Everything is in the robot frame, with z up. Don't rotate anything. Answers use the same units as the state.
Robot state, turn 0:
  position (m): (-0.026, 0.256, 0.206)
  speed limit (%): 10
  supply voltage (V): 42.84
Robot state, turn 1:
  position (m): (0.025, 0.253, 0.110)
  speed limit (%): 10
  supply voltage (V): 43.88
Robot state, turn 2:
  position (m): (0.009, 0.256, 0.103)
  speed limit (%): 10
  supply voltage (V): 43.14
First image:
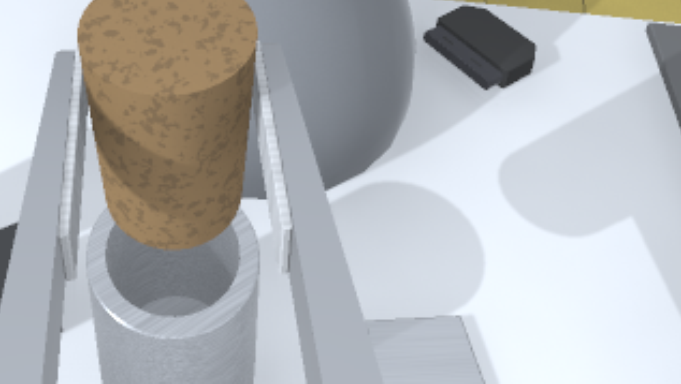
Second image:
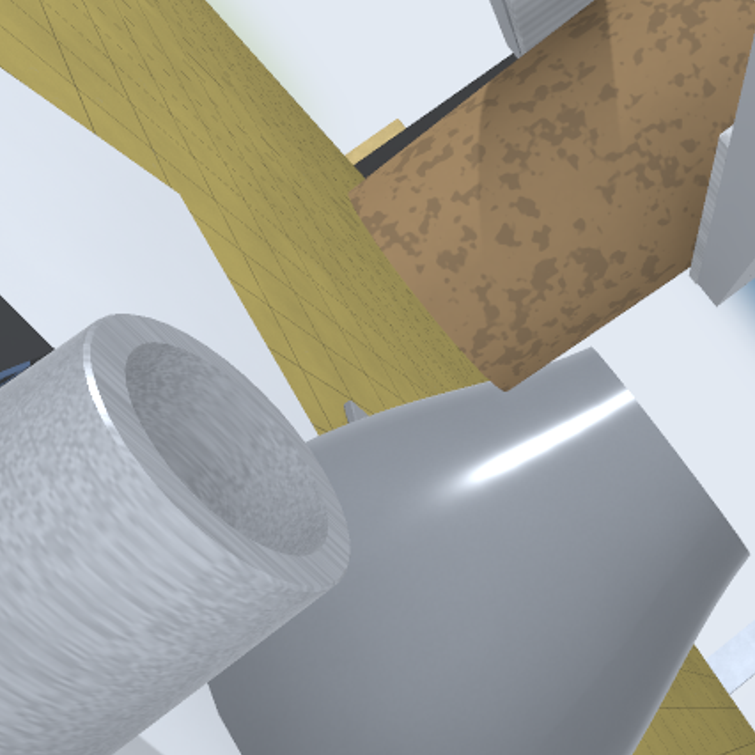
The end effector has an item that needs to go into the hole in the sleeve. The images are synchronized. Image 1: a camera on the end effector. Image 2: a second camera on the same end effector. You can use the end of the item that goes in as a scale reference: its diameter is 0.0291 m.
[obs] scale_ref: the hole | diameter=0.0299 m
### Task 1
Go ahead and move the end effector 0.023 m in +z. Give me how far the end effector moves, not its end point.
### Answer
(0.000, 0.000, 0.023)

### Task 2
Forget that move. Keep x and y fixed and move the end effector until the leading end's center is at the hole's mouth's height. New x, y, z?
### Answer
(0.009, 0.256, 0.075)
